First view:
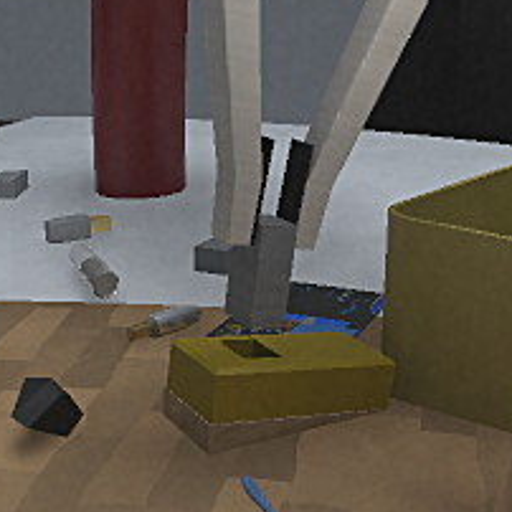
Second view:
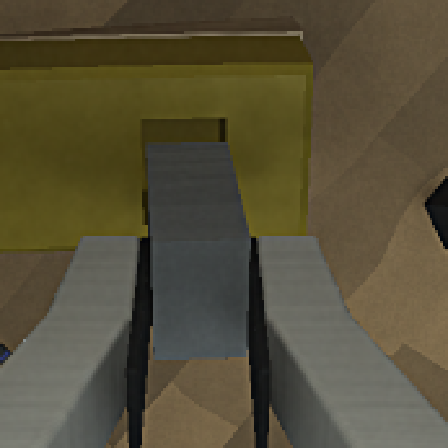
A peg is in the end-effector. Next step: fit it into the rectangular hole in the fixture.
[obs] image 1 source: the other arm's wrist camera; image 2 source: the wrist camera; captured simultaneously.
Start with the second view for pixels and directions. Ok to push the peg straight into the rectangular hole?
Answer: Yes. It's lined up and straight, so push it straight in.

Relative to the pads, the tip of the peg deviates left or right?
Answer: left
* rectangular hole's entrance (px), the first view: [249, 348]
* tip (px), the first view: [253, 319]
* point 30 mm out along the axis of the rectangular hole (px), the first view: [261, 256]
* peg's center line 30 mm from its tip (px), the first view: [265, 226]
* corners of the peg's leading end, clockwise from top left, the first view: [223, 312], [257, 311], [283, 327], [249, 328]
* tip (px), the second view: [187, 195]
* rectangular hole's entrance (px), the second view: [184, 172]
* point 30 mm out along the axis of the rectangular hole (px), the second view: [195, 260]
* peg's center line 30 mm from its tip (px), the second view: [199, 293]
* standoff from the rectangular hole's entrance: 9.5 mm
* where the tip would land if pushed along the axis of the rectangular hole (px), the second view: [184, 170]
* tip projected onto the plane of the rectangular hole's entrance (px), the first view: [249, 348]
